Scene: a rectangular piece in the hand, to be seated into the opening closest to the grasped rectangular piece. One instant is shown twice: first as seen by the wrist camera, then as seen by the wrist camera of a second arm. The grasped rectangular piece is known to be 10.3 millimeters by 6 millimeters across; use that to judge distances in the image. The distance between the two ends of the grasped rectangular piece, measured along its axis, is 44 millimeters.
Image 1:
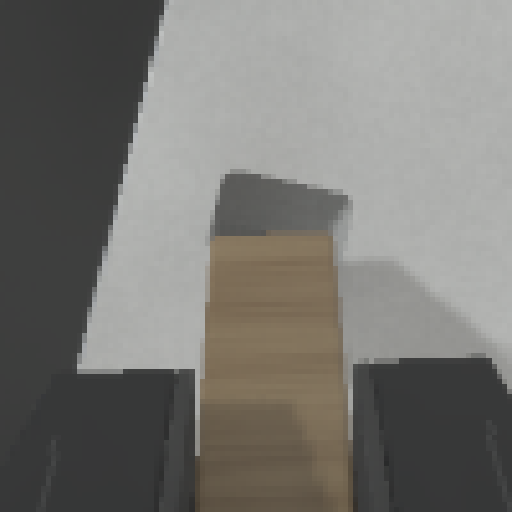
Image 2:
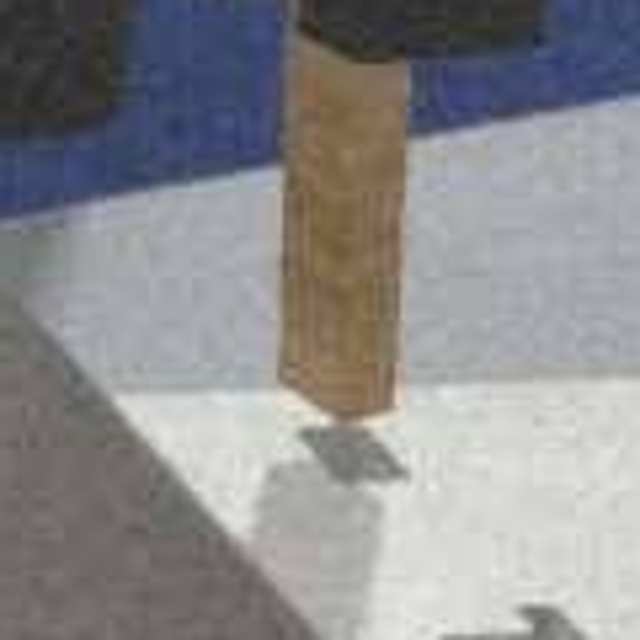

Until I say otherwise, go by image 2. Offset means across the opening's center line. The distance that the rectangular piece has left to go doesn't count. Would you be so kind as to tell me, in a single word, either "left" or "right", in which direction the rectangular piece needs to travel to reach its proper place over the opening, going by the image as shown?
right
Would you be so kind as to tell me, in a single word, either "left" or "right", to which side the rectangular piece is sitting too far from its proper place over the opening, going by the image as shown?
left
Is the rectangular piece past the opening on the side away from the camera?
No
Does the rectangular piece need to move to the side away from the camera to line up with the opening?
Yes
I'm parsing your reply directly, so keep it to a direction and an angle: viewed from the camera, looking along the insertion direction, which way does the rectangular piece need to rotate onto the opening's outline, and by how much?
clockwise 14°
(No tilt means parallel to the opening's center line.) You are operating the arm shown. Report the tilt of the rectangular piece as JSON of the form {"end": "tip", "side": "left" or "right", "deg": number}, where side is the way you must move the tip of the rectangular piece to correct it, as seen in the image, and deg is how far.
{"end": "tip", "side": "left", "deg": 5}
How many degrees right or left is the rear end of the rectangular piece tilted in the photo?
5° left.
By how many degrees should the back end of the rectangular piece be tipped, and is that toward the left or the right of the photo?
5°, toward the right.
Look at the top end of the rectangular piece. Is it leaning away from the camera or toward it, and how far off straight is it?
Toward the camera, 4 degrees
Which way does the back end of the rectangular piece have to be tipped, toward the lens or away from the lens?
Away from the lens
